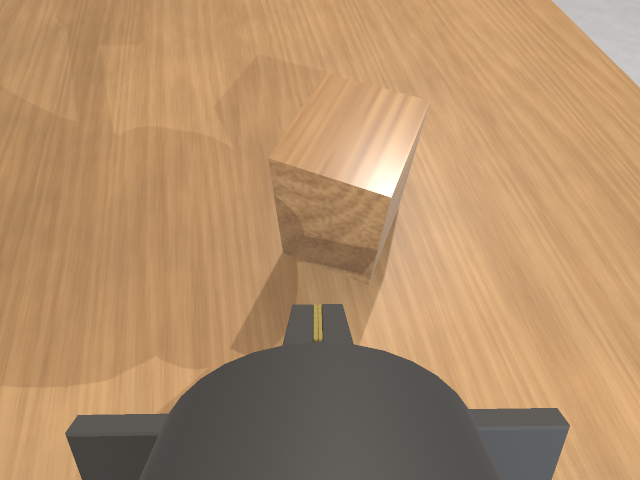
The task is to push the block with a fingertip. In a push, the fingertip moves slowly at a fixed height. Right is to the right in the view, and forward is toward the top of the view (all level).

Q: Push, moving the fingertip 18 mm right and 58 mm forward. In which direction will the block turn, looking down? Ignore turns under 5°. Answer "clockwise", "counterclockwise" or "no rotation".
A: counterclockwise
